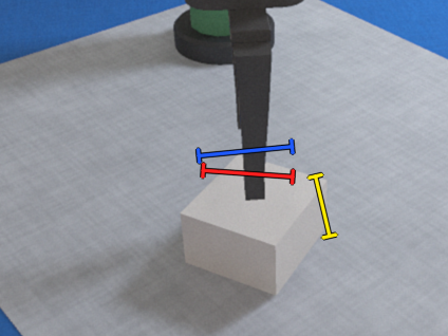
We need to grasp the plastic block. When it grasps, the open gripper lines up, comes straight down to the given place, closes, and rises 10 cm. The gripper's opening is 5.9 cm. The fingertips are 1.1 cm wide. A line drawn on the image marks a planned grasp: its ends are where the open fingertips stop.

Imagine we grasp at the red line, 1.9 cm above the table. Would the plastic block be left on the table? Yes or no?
Yes
